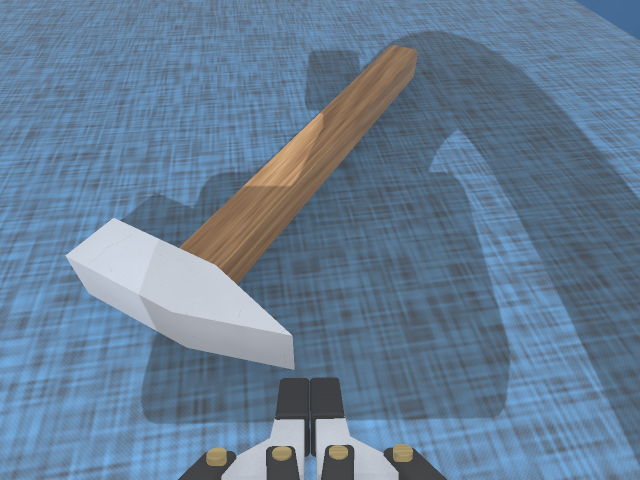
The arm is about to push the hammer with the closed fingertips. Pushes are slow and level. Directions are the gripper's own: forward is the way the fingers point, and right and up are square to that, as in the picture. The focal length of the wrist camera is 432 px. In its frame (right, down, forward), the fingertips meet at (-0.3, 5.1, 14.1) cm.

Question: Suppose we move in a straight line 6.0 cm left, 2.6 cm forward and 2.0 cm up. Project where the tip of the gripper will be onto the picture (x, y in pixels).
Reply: (148, 313)

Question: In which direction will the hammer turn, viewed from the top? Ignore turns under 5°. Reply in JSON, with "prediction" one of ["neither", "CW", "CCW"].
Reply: {"prediction": "neither"}

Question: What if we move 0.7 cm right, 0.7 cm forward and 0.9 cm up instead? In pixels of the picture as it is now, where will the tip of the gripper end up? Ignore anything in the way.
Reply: (330, 359)
